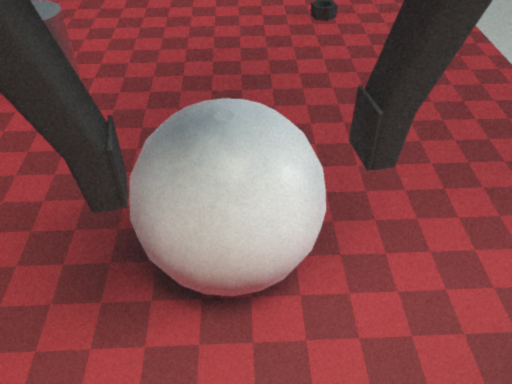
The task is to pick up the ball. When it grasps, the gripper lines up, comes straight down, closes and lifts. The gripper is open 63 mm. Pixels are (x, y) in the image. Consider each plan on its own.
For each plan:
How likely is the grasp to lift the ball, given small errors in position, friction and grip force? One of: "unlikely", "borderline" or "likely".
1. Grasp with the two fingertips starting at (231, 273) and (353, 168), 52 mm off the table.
unlikely
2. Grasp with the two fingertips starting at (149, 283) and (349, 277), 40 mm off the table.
unlikely
